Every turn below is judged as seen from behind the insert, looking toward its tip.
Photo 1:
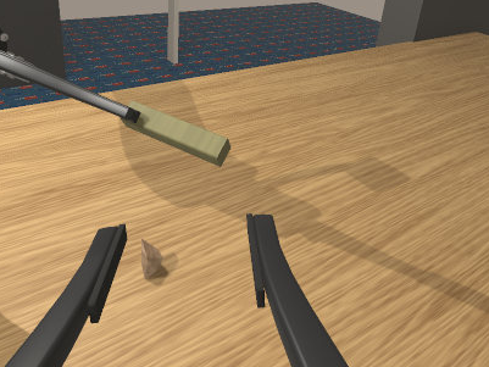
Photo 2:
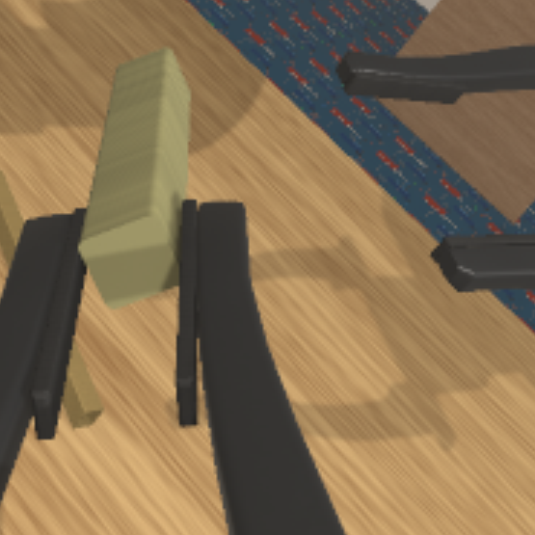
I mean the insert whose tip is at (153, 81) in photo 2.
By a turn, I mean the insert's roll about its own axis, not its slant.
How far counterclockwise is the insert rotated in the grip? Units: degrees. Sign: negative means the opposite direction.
18
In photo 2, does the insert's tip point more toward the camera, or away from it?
Away
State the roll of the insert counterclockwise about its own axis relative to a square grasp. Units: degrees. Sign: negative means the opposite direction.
18
